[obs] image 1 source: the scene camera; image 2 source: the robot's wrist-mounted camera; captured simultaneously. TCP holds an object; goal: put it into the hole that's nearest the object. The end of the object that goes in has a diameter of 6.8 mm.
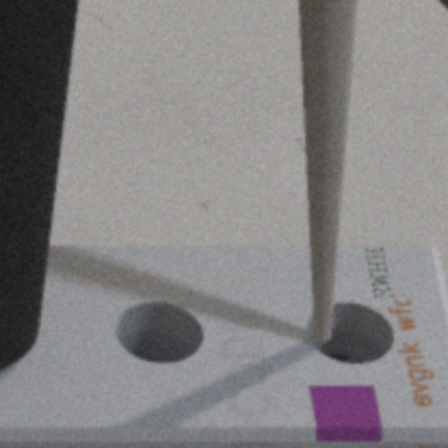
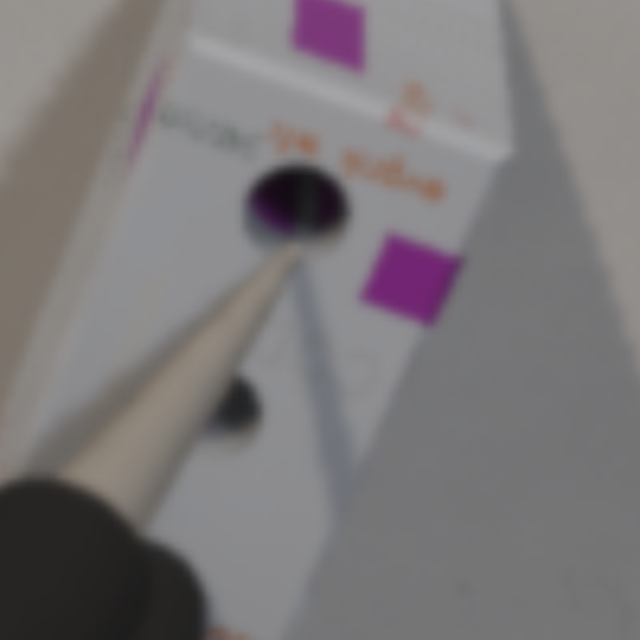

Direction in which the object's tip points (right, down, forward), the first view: [0.09, 0.82, 0.56]
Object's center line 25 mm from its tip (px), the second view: (195, 382)
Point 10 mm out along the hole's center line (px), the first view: (367, 247)
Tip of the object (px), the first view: (322, 337)
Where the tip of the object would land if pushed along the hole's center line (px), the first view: (321, 339)
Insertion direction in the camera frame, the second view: [0.21, -0.38, 0.90]

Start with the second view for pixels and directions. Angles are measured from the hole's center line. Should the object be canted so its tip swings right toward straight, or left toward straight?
Left

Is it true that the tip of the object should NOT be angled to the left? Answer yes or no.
no
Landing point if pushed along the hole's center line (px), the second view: (293, 250)
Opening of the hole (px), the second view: (296, 214)

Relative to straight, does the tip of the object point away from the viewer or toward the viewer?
toward
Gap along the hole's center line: 0.3 mm
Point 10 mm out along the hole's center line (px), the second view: (292, 261)
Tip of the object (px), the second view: (293, 251)
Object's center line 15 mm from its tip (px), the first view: (325, 185)
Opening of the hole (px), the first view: (350, 332)

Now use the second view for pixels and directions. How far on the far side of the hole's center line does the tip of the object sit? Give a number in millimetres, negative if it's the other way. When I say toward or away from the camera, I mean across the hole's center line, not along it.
2.6
